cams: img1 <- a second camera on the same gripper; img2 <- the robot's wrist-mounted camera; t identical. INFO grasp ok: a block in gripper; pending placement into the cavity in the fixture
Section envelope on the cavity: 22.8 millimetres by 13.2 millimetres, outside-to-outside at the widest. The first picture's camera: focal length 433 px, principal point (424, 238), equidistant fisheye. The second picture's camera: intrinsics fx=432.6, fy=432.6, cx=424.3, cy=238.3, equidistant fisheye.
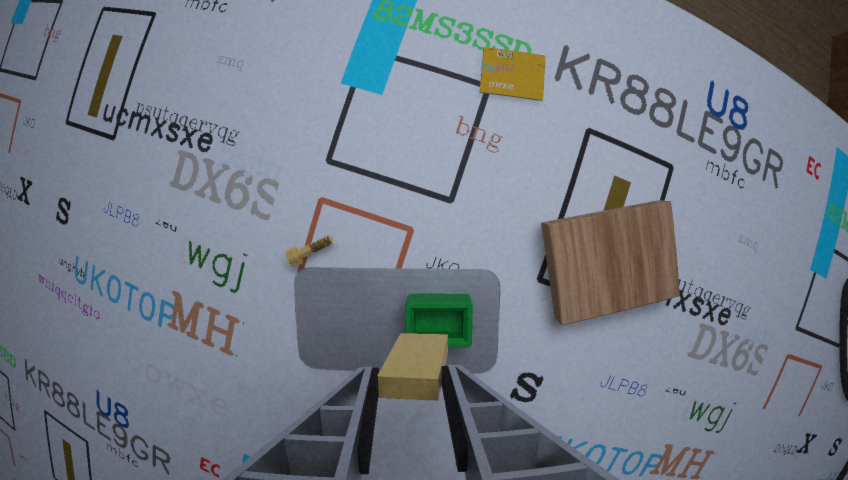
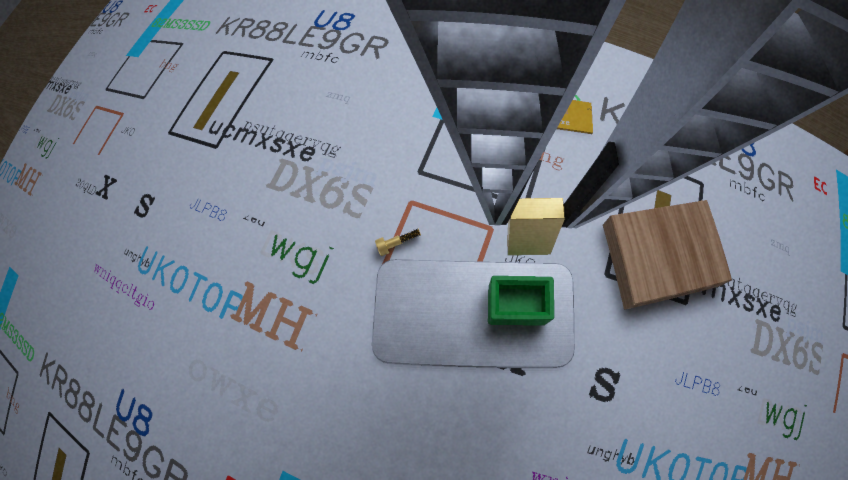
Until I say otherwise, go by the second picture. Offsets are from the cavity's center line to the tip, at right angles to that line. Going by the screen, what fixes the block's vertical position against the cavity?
Bring it lower

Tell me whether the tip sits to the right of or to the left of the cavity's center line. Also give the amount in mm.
4.4 mm left

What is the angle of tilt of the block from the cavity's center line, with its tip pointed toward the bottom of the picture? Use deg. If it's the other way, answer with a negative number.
0

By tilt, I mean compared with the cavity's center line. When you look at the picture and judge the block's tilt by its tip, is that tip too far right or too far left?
The tip is too far right.

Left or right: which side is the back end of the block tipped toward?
Left
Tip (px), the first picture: (424, 342)
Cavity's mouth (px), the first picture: (438, 325)
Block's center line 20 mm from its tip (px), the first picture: (416, 364)
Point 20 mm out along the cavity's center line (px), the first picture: (438, 340)
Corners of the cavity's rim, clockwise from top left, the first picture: (413, 311), (463, 312), (463, 339), (414, 339)
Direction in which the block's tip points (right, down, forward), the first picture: [0.12, -0.11, 0.99]
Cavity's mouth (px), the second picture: (522, 297)
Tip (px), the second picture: (528, 246)
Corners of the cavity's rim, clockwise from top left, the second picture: (499, 283), (545, 284), (546, 311), (499, 310)
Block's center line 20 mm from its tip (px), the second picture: (532, 228)
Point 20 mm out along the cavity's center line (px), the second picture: (529, 288)
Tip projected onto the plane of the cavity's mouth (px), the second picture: (512, 278)
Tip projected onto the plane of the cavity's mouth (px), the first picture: (428, 306)

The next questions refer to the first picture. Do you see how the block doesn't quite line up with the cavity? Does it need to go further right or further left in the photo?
It needs to go further right.
